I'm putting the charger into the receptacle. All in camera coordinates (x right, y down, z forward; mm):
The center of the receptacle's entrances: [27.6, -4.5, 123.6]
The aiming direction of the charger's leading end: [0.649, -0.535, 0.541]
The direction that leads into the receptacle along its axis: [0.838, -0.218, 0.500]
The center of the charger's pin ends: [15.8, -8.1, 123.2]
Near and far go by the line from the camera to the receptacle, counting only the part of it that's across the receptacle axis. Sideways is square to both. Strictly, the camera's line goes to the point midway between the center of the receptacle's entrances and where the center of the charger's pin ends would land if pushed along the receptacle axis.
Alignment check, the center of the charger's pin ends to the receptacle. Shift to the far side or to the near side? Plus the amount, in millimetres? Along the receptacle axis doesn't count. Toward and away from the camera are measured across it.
5.0 mm to the near side
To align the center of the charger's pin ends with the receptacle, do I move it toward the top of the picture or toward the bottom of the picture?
Down
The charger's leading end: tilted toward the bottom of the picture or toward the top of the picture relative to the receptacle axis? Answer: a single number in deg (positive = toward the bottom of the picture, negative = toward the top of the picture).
-21
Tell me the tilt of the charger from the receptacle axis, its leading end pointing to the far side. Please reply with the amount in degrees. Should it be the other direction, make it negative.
5
